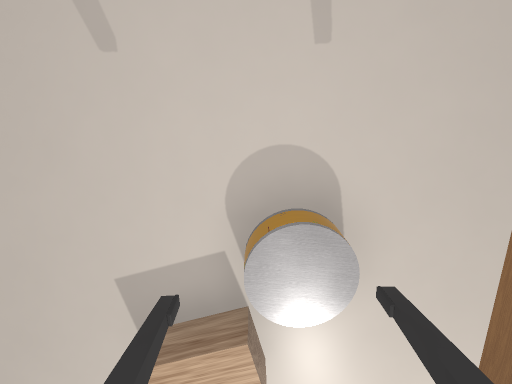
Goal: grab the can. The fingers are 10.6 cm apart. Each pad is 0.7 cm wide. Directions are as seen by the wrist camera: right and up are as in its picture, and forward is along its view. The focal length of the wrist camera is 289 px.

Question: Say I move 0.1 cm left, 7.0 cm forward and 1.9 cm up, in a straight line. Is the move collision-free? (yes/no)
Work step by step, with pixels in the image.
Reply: Path of the gripper's tip: (277, 295) to (269, 238)
Height above the table: 8.6 cm to 1.3 cm
After 5.2 cm, a finger hits the can at (348, 244).
Answer: no
